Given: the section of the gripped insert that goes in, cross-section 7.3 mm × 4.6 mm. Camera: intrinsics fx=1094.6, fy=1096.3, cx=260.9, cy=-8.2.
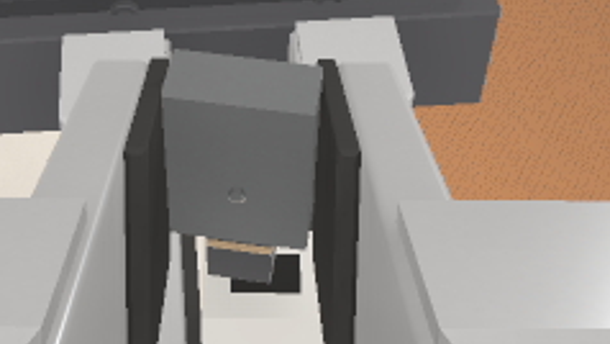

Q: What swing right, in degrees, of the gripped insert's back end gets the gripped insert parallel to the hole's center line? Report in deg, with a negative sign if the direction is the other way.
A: 0.1
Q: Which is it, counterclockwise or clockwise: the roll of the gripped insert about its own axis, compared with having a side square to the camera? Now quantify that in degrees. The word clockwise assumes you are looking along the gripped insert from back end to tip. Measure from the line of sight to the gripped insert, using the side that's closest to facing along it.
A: Clockwise, 9.4°
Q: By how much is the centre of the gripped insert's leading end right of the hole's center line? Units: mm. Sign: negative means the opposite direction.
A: -3
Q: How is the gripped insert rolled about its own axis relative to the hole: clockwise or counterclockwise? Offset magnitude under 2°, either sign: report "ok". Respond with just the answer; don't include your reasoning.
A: Clockwise
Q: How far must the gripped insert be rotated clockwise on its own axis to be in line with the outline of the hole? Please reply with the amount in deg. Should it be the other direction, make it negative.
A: -9.1
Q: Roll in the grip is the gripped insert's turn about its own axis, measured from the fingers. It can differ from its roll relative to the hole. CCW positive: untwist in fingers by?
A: +9.1°
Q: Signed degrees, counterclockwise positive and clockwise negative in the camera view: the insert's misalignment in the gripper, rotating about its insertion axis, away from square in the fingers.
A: -9.1°
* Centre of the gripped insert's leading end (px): (242, 263)
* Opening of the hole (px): (265, 273)
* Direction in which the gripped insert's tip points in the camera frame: [-0.01, 0.75, 0.67]
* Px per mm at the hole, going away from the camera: 7.3
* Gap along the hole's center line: 2 mm
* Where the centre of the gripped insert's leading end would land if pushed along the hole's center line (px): (242, 274)
